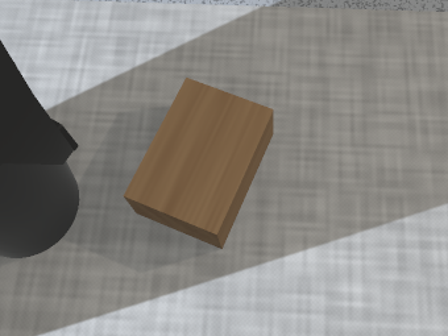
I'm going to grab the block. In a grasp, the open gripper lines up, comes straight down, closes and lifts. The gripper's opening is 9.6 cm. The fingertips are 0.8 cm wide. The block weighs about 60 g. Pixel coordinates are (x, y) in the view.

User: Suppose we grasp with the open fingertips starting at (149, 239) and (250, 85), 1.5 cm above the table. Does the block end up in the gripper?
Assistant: Yes
